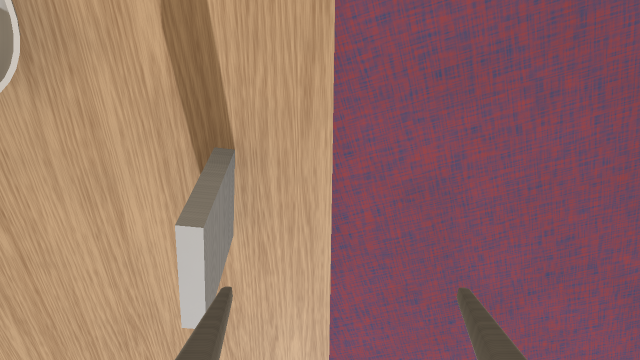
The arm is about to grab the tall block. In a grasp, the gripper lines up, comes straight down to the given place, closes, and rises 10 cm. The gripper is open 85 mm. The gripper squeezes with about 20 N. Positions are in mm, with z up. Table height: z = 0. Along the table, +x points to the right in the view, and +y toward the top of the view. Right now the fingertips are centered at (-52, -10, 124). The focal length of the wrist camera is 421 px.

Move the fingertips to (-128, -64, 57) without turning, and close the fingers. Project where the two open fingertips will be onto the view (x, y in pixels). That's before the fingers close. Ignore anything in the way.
(132, 275) and (278, 276)

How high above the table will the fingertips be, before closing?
57 mm

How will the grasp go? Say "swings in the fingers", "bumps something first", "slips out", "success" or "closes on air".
success

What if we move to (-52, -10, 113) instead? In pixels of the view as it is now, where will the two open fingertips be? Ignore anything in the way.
(237, 271) and (449, 272)
